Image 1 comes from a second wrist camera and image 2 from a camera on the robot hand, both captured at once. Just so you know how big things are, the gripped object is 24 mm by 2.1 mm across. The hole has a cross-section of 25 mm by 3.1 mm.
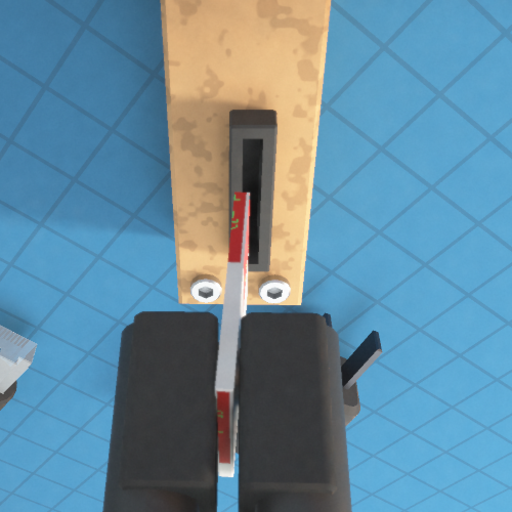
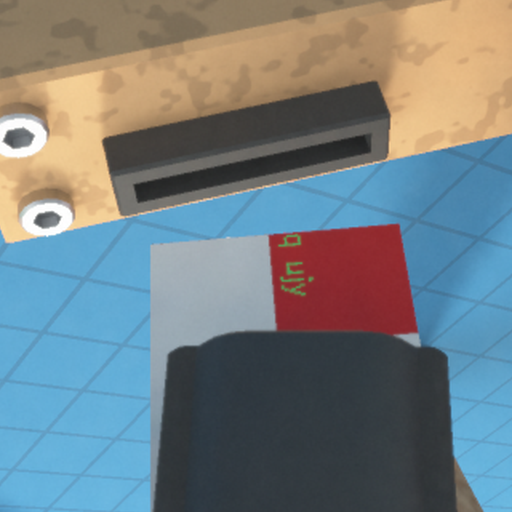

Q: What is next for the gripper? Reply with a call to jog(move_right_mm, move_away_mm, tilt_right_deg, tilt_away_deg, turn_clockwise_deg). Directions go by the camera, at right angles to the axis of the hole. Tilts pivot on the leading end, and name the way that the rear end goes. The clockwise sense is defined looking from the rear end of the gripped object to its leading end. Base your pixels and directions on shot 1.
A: jog(1.6, -0.3, 4, -10, 0)
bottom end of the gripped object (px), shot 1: [241, 248]
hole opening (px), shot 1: [251, 205]
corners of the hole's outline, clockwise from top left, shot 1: [242, 138], [263, 138], [258, 264], [240, 264]
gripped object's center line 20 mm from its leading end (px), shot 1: [232, 358]
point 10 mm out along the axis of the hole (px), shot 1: [251, 244]
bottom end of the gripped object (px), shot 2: [275, 239]
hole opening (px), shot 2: [254, 168]
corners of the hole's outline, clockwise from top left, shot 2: [133, 184], [371, 132], [370, 152], [137, 203]
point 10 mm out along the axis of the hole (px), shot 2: [277, 243]
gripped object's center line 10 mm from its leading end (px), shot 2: [282, 323]
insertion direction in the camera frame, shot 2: [-0.24, -0.82, 0.52]
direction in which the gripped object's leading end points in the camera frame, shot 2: [-0.07, -0.81, 0.58]
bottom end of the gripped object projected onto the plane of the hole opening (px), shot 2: [250, 158]
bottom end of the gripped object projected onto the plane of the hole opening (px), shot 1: [241, 207]
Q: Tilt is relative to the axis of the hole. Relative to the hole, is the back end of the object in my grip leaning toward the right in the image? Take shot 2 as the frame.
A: No
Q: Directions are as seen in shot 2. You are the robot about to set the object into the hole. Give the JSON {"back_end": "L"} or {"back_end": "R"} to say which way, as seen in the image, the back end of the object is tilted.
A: {"back_end": "L"}
